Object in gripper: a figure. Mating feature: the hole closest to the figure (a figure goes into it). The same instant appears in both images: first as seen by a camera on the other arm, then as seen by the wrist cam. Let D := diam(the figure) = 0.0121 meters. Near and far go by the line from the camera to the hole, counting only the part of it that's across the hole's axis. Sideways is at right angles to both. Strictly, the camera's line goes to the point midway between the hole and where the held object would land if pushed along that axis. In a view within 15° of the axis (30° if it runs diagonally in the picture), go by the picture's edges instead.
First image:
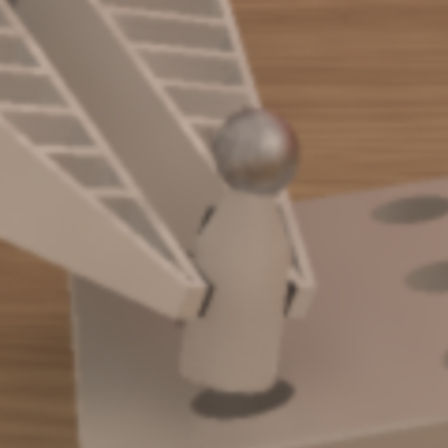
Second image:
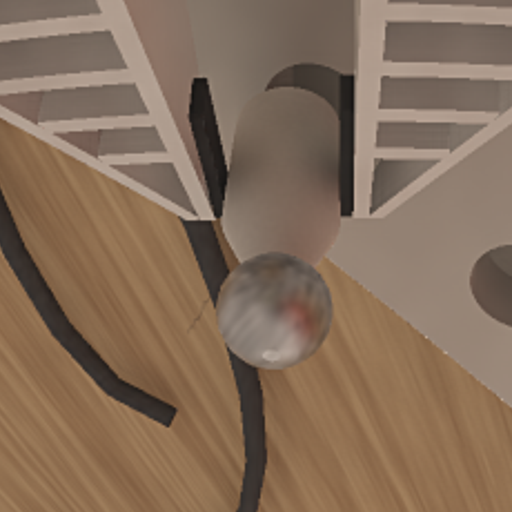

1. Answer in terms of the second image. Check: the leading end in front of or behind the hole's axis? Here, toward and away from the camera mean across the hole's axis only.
behind
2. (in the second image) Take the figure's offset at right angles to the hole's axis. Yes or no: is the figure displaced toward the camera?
No
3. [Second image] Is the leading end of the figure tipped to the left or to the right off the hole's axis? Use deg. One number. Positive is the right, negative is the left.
-18
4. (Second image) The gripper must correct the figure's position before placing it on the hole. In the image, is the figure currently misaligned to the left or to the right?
To the left
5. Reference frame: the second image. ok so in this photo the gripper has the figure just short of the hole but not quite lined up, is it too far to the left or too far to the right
too far to the left
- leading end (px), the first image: (226, 380)
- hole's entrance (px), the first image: (242, 397)
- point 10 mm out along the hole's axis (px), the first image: (229, 326)
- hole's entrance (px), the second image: (316, 115)
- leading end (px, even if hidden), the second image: (288, 127)
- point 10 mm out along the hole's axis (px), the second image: (285, 156)
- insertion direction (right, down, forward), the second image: [0.32, -0.74, 0.59]
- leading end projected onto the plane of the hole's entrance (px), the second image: (298, 114)
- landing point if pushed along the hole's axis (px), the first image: (231, 404)
